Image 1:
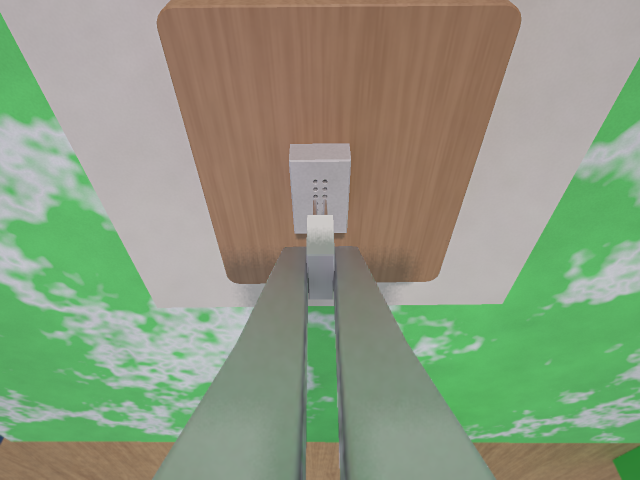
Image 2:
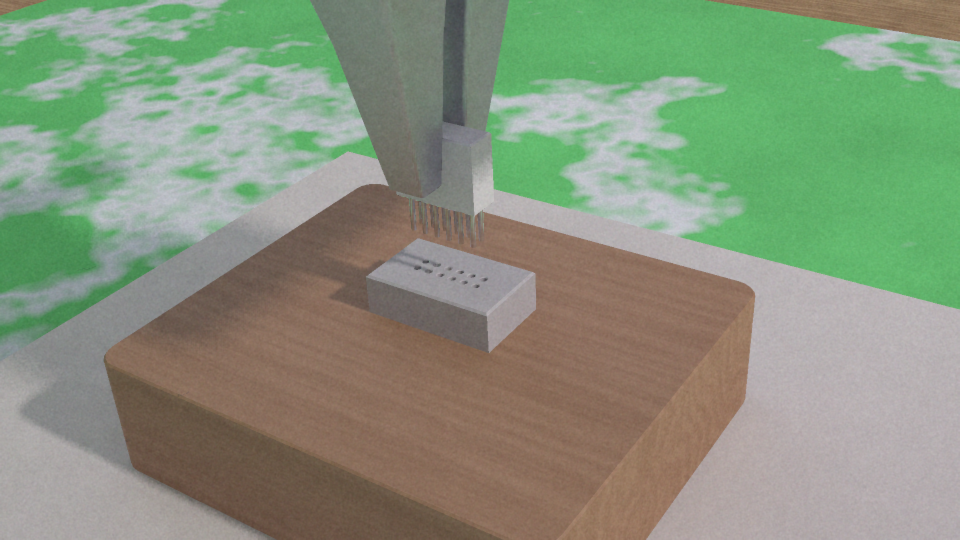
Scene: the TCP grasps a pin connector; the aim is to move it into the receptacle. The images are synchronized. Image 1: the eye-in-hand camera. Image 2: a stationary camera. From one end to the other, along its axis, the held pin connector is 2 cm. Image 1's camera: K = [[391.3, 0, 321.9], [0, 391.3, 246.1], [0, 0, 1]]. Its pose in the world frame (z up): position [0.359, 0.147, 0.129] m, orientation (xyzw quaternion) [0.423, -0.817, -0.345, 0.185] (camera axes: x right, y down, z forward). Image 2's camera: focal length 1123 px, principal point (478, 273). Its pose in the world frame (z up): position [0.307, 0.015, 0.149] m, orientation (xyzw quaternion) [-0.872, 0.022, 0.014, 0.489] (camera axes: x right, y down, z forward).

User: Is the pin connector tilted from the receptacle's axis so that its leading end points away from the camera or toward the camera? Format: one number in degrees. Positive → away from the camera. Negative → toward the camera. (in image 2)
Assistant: 0

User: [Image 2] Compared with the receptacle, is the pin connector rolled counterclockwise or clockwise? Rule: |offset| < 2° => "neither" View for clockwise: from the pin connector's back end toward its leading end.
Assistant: neither

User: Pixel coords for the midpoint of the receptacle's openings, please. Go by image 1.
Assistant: (320, 200)

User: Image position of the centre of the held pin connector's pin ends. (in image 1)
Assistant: (320, 219)

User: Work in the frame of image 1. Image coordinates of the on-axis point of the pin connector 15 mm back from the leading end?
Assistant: (320, 262)

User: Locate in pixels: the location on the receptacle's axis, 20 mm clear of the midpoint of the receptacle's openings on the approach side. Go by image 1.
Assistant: (320, 253)

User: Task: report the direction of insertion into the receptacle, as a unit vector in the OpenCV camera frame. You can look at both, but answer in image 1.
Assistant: [-0.01, -0.72, 0.69]

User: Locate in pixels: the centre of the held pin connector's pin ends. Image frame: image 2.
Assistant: (447, 234)

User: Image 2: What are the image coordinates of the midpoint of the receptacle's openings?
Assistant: (450, 273)

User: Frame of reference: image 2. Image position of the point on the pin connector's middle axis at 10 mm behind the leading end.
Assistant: (444, 183)

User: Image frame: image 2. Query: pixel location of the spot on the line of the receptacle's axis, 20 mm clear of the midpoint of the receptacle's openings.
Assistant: (443, 173)

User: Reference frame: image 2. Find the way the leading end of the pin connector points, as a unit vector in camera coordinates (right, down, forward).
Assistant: [0.05, 0.85, 0.52]

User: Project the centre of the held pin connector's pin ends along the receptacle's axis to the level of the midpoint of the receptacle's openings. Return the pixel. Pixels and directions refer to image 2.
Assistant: (450, 273)

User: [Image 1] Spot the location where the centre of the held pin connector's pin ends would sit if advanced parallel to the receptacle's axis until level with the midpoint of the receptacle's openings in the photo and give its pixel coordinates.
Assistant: (320, 200)
